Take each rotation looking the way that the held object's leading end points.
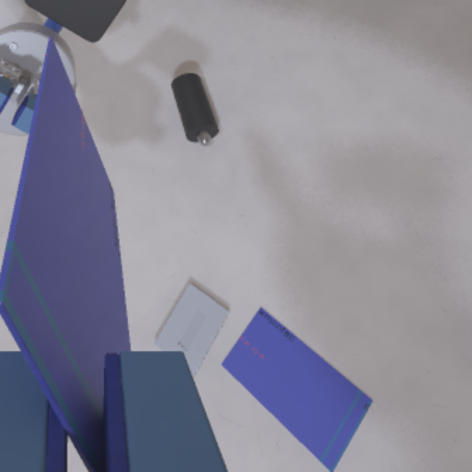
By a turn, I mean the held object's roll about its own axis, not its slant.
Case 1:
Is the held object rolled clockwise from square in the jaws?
no

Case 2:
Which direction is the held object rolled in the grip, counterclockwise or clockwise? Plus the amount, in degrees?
20° counterclockwise
